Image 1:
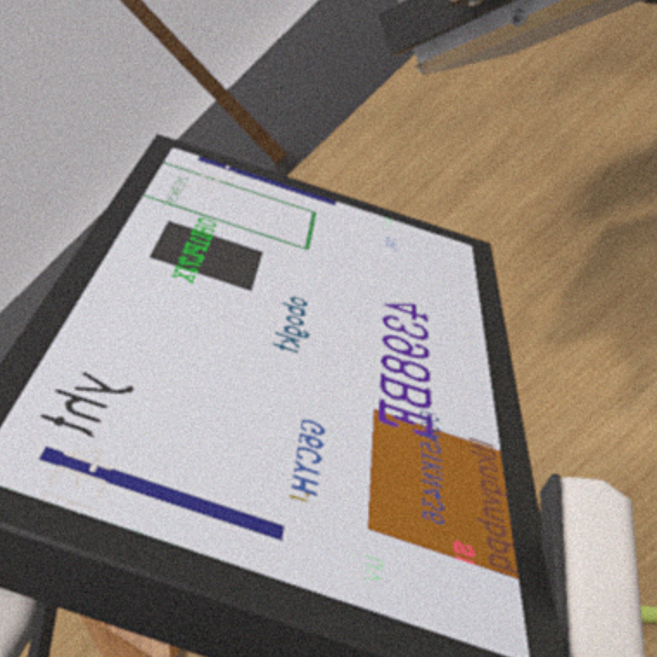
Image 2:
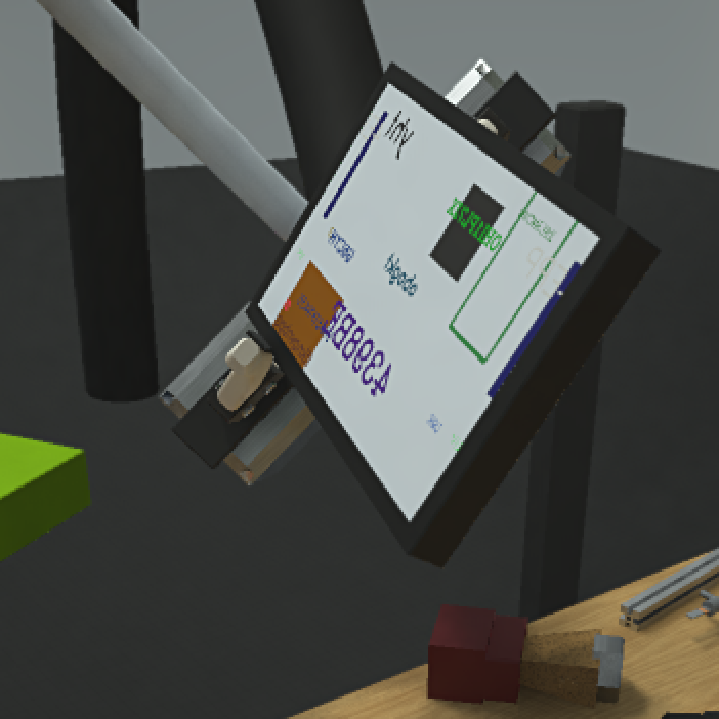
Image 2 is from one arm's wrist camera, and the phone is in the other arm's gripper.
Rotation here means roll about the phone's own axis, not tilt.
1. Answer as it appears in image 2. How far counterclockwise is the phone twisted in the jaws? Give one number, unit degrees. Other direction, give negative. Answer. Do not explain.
15
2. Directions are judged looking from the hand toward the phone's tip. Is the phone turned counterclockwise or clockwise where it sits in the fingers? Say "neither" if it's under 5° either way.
Clockwise
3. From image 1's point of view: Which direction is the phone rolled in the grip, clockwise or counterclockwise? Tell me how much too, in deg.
15° clockwise
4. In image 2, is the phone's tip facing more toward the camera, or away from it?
Toward
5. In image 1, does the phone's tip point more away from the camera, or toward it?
Away
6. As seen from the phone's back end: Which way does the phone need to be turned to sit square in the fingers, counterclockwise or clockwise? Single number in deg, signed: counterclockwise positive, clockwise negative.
15
